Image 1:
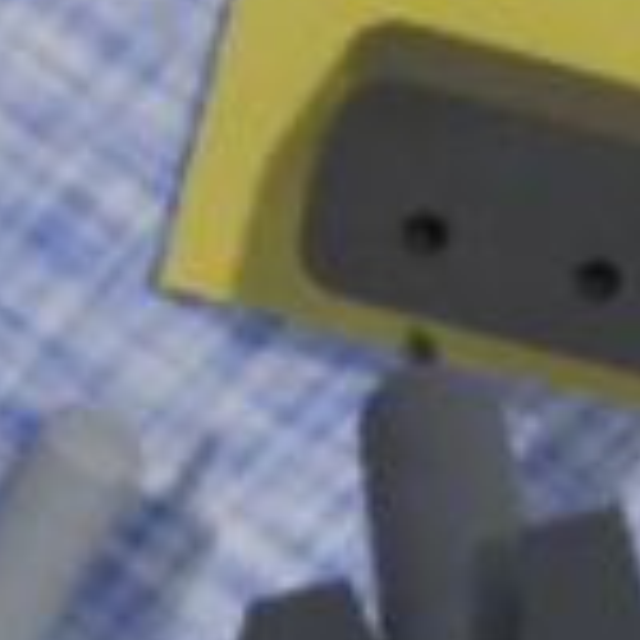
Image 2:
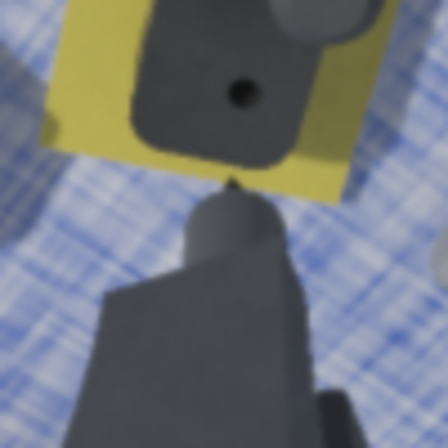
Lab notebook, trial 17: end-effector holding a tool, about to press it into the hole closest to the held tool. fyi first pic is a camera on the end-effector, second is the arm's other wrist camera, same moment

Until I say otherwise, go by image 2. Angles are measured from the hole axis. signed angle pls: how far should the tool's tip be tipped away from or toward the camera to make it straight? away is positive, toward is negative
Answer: -5°

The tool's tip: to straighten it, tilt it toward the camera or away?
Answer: Toward, by 5°.

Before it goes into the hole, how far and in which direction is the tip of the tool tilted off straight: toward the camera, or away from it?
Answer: 5° away from the camera

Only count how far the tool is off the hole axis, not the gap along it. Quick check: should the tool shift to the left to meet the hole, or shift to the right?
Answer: It should shift to the right.

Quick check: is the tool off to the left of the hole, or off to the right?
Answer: It's off to the left.
